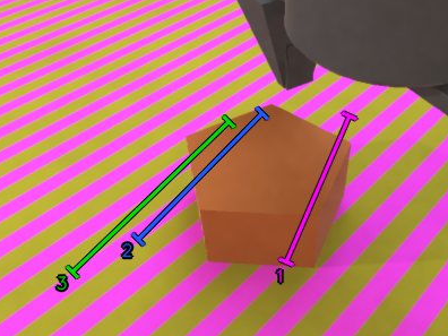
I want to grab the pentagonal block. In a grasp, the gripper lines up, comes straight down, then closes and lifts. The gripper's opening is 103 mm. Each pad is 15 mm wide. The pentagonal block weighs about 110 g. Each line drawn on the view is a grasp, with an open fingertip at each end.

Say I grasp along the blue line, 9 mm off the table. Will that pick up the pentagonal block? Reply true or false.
false
